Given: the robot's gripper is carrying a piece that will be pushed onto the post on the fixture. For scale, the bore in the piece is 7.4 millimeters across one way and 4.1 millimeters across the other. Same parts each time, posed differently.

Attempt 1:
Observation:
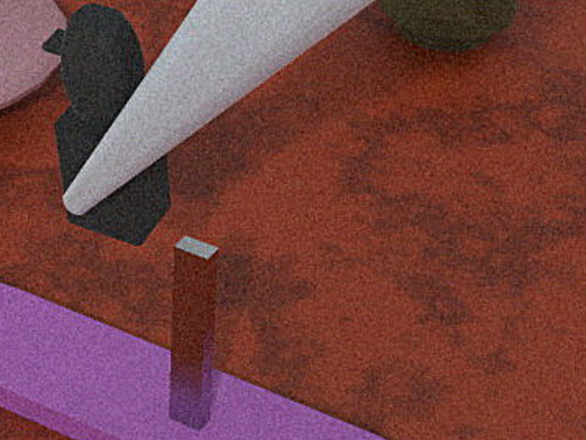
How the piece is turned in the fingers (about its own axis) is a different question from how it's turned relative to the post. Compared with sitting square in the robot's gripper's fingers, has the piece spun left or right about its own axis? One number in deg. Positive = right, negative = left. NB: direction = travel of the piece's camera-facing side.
0
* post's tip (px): [196, 247]

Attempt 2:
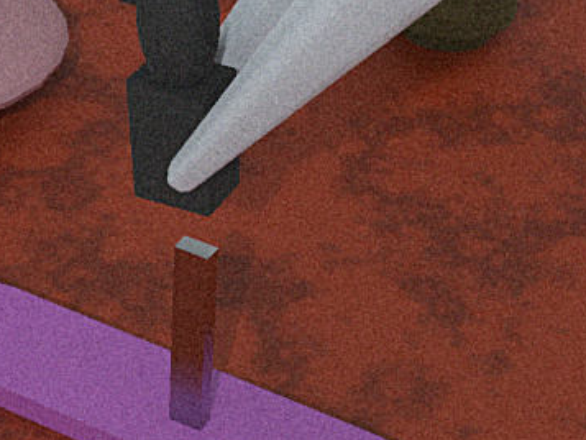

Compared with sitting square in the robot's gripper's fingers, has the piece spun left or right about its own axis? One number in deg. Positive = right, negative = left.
-27
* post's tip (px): [196, 247]

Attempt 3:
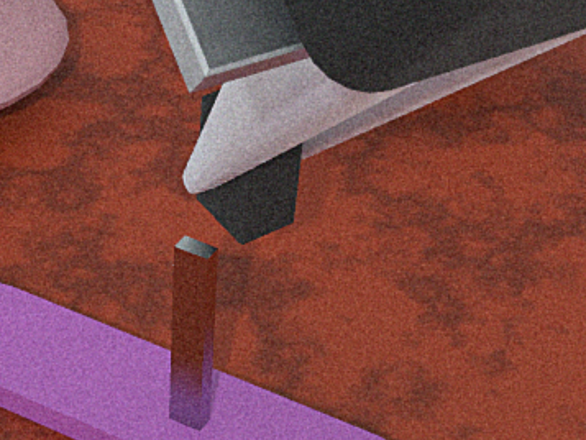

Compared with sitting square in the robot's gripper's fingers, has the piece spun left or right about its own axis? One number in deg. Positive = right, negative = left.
5
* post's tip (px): [196, 247]
